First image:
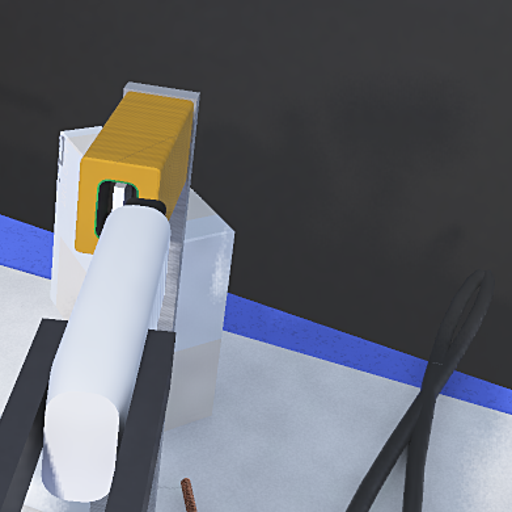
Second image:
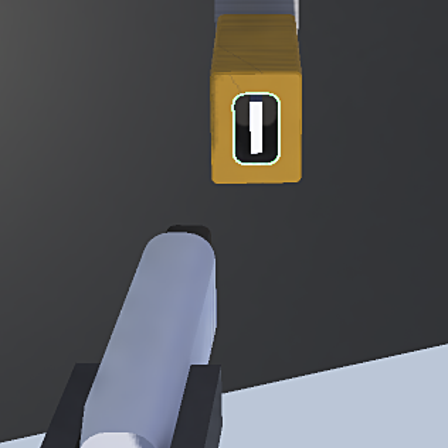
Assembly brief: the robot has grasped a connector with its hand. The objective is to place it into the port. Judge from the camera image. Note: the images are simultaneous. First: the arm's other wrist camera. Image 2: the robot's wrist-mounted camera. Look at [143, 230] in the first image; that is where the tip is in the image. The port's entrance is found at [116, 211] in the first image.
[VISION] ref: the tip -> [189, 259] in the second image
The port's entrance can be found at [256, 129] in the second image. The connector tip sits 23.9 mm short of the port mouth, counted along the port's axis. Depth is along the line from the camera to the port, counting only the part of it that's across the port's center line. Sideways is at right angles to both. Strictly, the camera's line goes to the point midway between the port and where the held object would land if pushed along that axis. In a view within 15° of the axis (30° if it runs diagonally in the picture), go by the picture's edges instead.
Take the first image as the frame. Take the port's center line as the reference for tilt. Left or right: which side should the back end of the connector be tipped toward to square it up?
Left
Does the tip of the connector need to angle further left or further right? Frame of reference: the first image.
Further right
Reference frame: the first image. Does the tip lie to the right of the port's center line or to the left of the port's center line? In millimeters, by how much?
5.8 mm right
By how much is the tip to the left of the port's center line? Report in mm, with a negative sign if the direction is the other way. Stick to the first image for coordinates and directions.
-5.8
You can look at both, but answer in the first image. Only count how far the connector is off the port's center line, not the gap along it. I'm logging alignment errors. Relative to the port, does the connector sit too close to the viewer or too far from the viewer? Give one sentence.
It sits too close to the viewer.
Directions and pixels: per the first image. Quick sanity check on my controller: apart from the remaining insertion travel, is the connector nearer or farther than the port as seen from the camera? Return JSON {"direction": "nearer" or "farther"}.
{"direction": "nearer"}
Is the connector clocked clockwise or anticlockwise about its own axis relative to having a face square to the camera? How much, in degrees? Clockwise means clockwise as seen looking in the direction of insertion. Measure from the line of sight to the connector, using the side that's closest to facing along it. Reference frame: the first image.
10° anticlockwise
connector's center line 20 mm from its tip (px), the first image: [123, 300]
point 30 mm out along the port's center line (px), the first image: [68, 300]
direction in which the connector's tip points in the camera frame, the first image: [-0.02, -0.32, 0.95]
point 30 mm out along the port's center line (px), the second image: [255, 209]
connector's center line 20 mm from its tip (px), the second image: [167, 334]
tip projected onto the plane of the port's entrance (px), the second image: [198, 190]
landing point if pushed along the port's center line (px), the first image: [173, 166]
